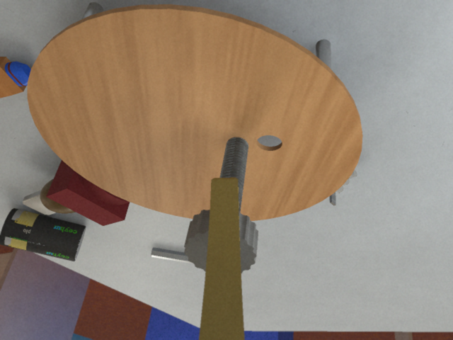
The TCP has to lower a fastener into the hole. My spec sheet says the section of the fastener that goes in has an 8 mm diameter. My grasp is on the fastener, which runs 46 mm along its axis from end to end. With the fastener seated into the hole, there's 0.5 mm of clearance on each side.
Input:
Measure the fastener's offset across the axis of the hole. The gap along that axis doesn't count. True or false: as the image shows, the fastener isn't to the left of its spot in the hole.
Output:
False
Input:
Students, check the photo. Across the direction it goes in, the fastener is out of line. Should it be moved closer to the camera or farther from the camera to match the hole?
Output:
Farther
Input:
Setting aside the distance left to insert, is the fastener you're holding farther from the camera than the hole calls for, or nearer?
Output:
Nearer
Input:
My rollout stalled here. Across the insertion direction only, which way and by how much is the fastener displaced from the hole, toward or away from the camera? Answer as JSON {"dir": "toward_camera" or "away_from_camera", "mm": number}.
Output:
{"dir": "toward_camera", "mm": 1.1}
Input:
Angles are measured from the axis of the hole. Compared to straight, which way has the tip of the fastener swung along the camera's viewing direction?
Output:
Away from the camera
